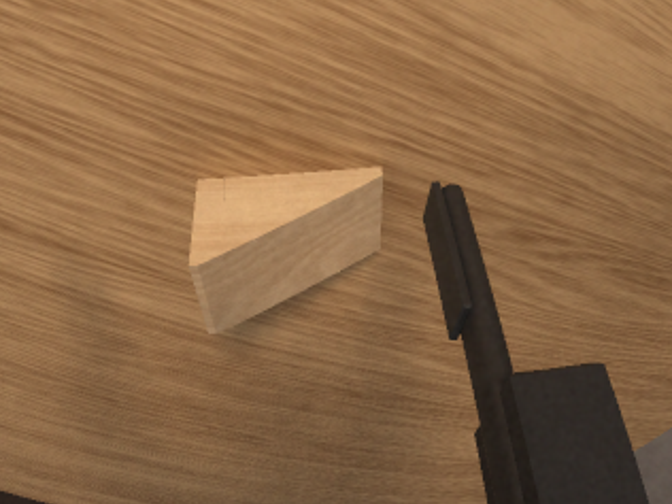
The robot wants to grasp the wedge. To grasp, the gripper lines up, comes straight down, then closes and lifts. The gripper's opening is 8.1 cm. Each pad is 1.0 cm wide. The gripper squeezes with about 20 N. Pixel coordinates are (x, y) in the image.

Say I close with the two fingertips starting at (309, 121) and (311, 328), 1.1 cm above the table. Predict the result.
It's held firmly, and lifts cleanly.
